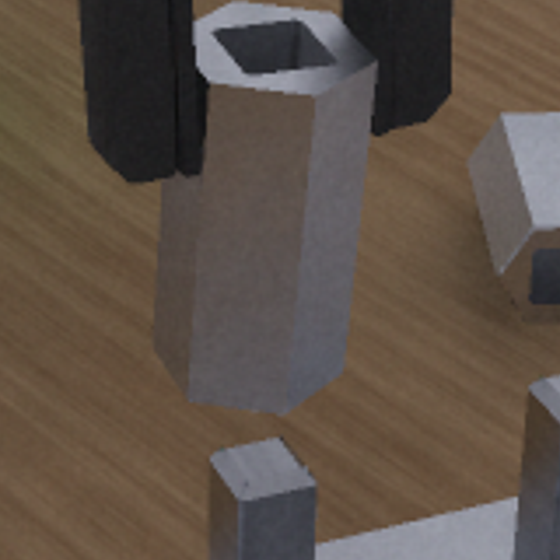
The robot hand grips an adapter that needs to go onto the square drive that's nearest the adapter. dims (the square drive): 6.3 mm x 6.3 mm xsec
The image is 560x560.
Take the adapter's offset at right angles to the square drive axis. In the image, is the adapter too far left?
Yes
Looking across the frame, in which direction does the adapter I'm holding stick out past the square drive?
To the left.
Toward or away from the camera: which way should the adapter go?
Toward the camera
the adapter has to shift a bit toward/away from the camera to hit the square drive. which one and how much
toward, 0.8 mm
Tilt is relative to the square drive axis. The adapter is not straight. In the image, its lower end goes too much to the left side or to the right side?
left
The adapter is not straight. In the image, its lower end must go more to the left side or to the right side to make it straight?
right
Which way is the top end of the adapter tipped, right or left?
It's tipped right.
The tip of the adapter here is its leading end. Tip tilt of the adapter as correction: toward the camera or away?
As correction, the tip should be tilted 2° toward the camera.
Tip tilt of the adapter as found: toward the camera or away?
As found, the tip is tilted 2° away from the camera.
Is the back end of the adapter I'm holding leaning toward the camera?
Yes.
